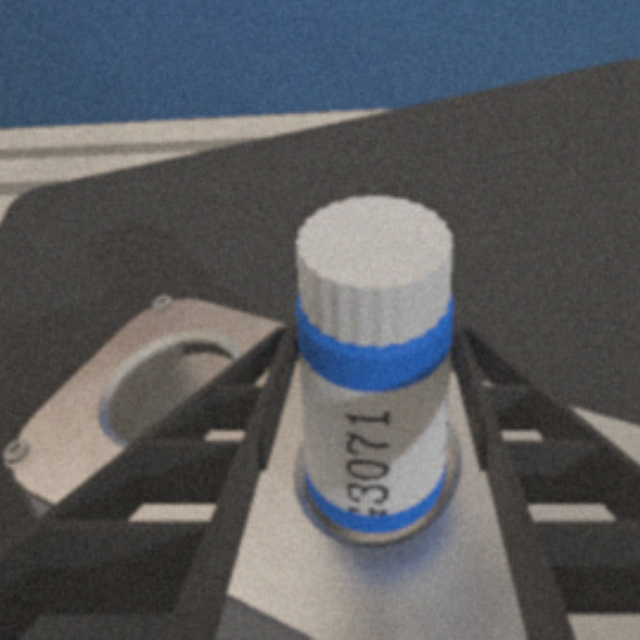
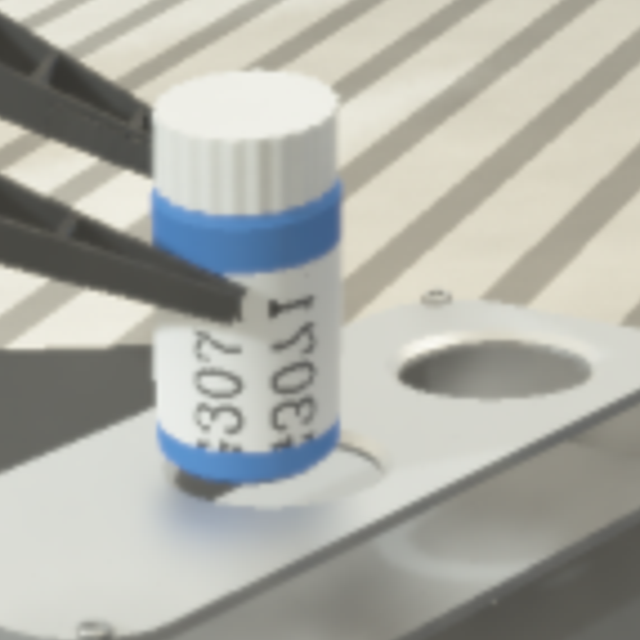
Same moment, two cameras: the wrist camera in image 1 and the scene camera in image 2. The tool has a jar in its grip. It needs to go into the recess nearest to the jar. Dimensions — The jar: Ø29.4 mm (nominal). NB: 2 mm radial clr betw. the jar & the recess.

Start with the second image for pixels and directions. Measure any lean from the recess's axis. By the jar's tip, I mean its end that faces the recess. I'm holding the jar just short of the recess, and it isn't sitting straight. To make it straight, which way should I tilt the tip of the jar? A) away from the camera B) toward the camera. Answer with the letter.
B
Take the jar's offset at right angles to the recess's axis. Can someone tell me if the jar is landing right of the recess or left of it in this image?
It's landing left of it.
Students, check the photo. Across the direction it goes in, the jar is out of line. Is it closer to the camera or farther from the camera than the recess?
Farther
